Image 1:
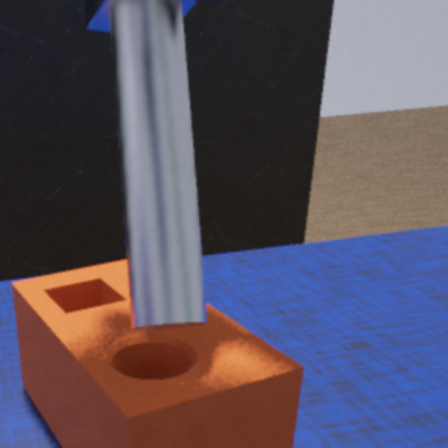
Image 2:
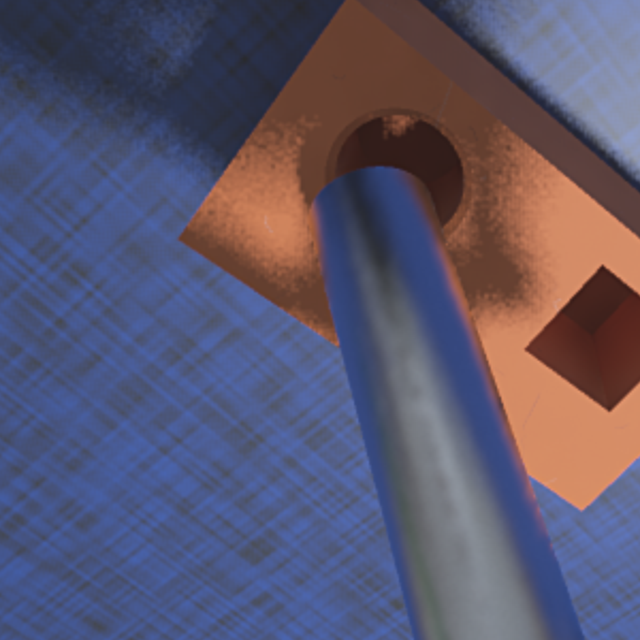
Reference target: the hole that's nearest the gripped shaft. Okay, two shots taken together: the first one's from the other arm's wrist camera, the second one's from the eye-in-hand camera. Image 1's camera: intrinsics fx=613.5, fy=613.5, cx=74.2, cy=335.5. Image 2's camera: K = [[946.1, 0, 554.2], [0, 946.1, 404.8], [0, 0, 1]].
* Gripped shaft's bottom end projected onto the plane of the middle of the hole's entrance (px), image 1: (168, 354)
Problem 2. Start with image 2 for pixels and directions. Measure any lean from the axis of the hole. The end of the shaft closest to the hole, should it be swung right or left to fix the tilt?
It should be swung right.
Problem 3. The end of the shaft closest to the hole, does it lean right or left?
It leans left.
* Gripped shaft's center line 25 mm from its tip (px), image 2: (404, 324)
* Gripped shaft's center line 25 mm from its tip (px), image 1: (162, 241)
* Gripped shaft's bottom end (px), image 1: (169, 326)
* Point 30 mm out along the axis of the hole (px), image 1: (151, 261)
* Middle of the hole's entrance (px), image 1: (151, 356)
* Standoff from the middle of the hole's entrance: 9.5 mm
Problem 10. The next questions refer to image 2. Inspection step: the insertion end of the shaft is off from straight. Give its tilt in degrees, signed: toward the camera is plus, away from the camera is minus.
22°
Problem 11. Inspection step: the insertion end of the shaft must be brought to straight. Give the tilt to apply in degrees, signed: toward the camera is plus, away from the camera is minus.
-22°
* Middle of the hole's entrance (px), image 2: (399, 182)
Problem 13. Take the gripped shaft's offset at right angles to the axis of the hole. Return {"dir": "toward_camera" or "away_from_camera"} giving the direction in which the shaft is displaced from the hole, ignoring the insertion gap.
{"dir": "away_from_camera"}
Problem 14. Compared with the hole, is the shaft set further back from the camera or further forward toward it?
Further back
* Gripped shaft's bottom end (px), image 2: (371, 214)
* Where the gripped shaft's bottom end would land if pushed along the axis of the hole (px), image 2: (376, 197)
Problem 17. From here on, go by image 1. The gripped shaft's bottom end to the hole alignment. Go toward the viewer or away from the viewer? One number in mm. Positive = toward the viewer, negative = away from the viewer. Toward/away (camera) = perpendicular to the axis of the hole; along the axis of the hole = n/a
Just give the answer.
+1.0
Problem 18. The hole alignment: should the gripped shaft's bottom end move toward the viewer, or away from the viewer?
Toward
